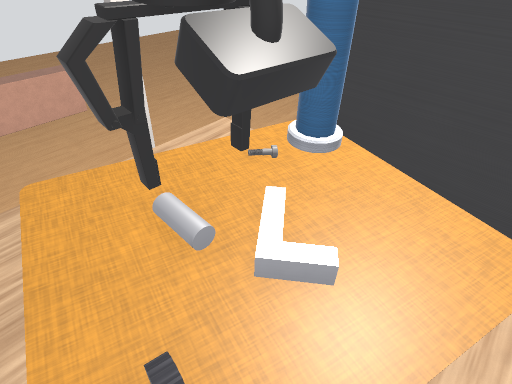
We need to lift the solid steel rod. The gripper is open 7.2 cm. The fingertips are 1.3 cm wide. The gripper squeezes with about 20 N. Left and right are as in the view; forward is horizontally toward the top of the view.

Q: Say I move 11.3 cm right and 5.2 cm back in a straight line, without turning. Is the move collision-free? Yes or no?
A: Yes
